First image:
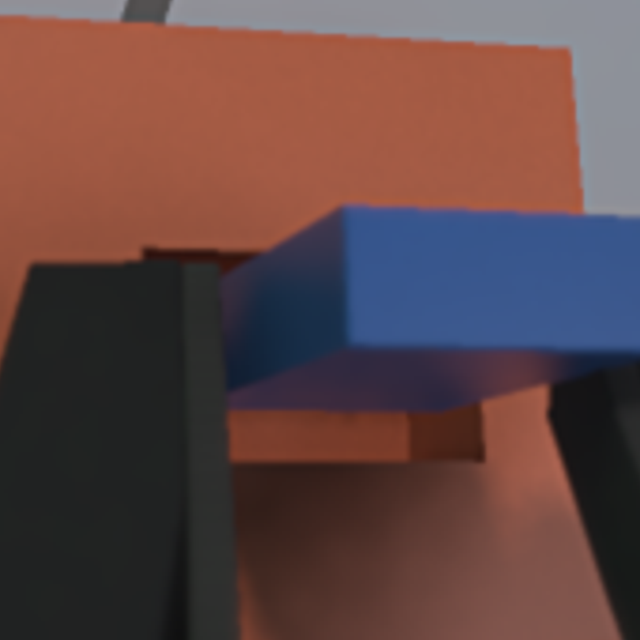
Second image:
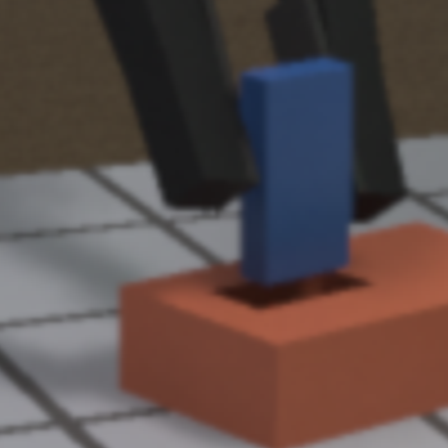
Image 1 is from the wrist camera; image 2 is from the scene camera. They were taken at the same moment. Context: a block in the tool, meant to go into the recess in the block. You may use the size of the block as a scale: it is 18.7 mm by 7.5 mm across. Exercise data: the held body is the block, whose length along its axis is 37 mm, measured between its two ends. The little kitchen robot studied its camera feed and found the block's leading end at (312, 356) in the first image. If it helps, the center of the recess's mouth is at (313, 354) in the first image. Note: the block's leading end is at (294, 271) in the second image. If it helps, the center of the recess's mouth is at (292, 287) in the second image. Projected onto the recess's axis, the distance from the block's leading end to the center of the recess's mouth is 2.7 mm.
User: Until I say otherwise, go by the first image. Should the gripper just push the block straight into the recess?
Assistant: Yes. It's lined up and straight, so slide it straight in.
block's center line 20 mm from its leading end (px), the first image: (406, 319)
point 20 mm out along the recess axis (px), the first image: (405, 318)
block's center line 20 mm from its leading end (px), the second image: (296, 161)
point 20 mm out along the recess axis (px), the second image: (293, 177)
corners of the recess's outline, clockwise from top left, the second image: (207, 291), (323, 266), (376, 284), (259, 310)
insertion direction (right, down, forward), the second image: [-0.03, 0.98, 0.20]
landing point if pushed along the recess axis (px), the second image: (294, 286)
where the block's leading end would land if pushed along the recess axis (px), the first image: (301, 360)
